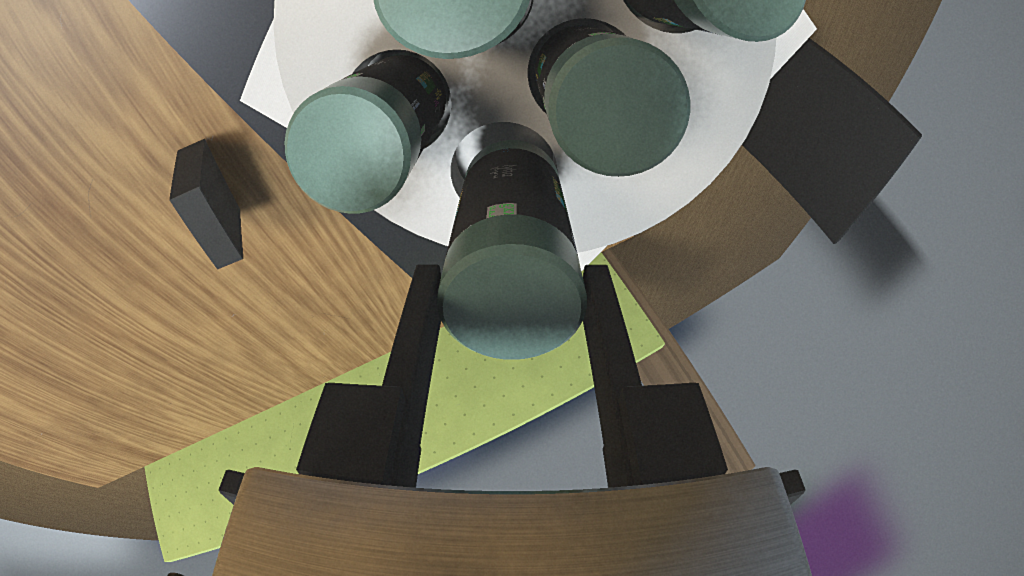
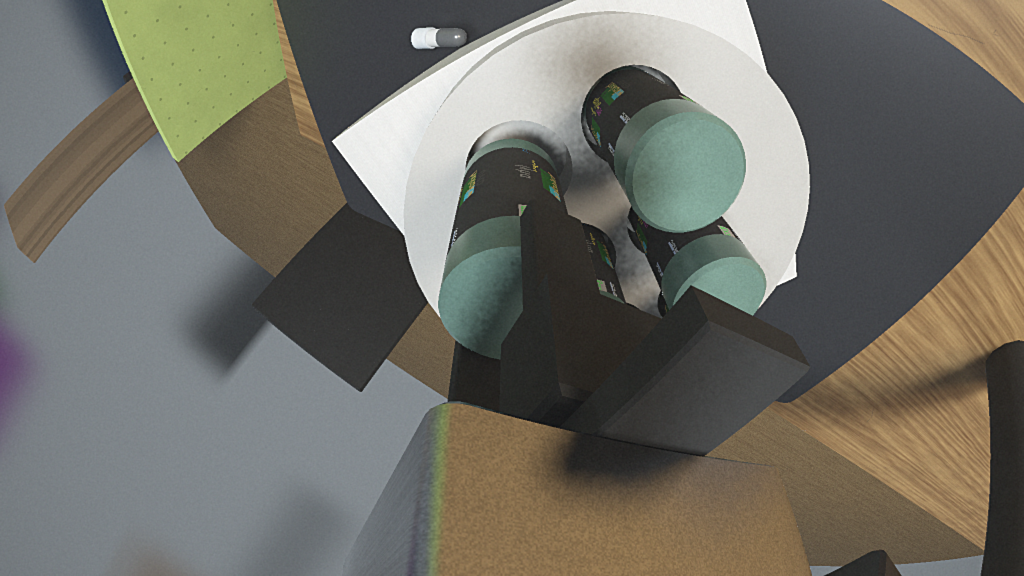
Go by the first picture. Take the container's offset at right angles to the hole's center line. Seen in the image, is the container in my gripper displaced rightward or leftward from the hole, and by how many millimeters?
Rightward, 4 mm
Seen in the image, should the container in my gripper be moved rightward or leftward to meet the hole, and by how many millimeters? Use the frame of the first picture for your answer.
Leftward, 4 mm
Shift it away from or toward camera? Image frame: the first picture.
Toward
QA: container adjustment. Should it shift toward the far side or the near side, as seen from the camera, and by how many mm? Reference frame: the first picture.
Near side, 2 mm
